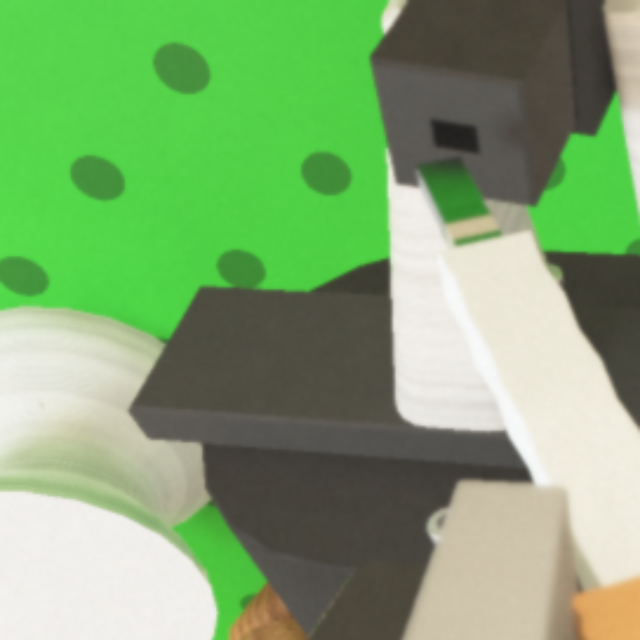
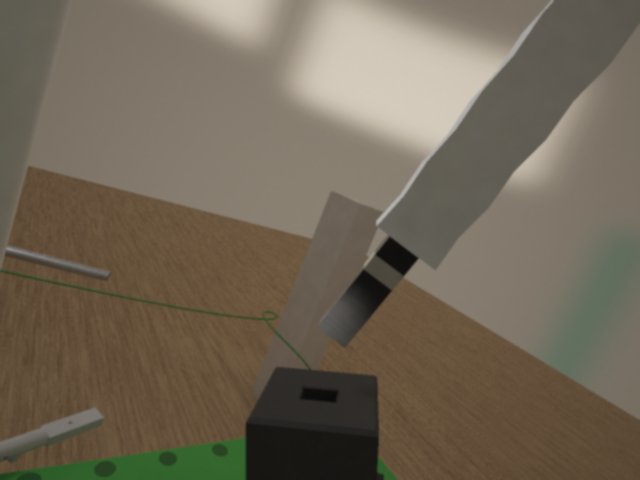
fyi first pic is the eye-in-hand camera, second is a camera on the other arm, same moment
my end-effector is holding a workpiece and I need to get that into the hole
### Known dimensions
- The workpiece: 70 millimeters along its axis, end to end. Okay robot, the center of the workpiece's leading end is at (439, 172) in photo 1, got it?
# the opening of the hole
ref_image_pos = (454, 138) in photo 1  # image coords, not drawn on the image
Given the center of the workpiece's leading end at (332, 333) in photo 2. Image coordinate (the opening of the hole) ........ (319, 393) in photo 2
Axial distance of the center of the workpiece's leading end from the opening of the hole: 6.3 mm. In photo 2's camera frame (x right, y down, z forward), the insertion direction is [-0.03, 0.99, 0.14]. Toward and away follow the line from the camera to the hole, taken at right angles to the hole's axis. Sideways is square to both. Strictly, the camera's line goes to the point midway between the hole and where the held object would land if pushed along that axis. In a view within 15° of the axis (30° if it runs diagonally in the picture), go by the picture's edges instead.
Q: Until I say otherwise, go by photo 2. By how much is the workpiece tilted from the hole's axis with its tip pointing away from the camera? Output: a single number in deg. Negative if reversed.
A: 6
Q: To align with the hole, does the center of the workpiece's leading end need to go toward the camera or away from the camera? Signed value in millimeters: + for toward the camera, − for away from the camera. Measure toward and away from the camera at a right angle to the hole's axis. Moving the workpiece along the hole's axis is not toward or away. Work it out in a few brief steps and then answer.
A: Photo 2: tip at (332, 333), hole at (319, 393)
Photo 1: tip at (439, 172), hole at (454, 138)
Let g be the gap along the axis, d the offset away from photo 2's camera, and s the offset to the right in photo 2
s ≈ 1.1 mm
In photo 2 it looks 5.9 mm out along the axis: 0.87 g + 0.5 d - 0.01 s = 5.9
In photo 1 it looks 2.8 mm out along the axis: 0.62 g - 0.61 d - 0.49 s = 2.8
Solving: g = 6.3 mm, d = 0.9 mm
So: 0.9
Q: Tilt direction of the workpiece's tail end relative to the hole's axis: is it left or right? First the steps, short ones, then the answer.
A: Tip at (332, 333)
30 mm back along its center line: (533, 84)
If it were straight, that would be at (342, 26)
The difference has a component of 187.6 px right
At about 11.06 px/mm, that's 187.6 / 11.06 = 17.0 mm
Its tail end leans asin(17.0 / 30) = 35° that way, so its tip points left
So: Right
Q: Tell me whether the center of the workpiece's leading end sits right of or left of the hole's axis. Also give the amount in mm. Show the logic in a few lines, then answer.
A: Tip at (332, 333), hole at (319, 393)
Gap along the axis ≈ 6.3 mm
Pushed straight in, it lands at (330, 389)
Its miss has a component of 10.7 px right
Scale that way ≈ 9.46 px/mm
Offset = 10.7 / 9.46 = 1.1 mm
So: Right, 1.1 mm
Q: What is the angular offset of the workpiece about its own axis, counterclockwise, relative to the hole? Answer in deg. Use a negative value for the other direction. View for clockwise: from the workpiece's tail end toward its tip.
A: 0
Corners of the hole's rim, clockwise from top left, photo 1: (429, 120), (474, 127), (479, 155), (434, 148)
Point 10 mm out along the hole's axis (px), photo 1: (413, 210)
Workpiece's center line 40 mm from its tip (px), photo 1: (627, 541)
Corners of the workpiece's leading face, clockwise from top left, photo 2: (320, 319), (346, 339), (344, 348), (317, 327)
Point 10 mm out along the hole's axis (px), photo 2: (322, 301)
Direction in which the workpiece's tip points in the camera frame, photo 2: [-0.59, 0.78, 0.21]
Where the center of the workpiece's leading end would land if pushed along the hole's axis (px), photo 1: (465, 128)
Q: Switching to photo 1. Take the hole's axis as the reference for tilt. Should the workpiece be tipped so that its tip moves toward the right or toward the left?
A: Its tip should move toward the right.
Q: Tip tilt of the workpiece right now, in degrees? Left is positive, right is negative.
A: +29°
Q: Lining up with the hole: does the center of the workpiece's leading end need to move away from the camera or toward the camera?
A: Away
